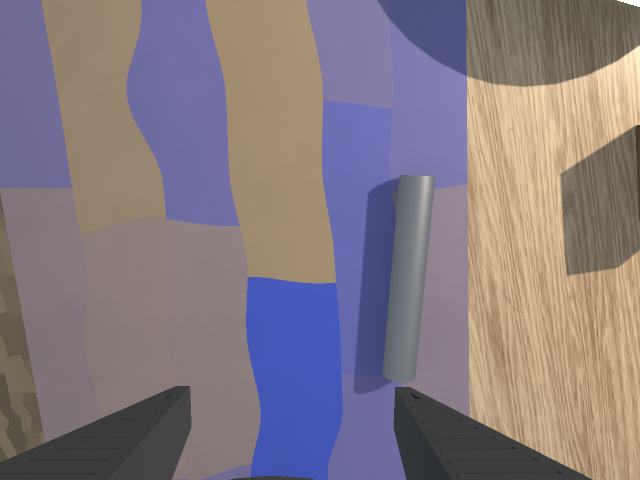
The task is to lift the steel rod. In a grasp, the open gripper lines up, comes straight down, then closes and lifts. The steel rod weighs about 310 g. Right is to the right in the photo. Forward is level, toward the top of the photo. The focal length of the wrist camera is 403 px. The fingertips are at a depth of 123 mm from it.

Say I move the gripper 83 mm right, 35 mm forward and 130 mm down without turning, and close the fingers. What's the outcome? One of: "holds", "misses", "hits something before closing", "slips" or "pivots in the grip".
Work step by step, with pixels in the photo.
Open fingertips: [386, 234] and [486, 235]
Their height above the table: 2 mm
Way in: clear.
The fingers overlap it by 18 mm from their tips.
Width at the pads: 23 mm
Once gripped, the pads press on it head-on.
Weight: about 310 g
Center of mass: [407, 279], 26 mm horizontally from the middle of where it's gripped
The pads can hold that.
Answer: holds
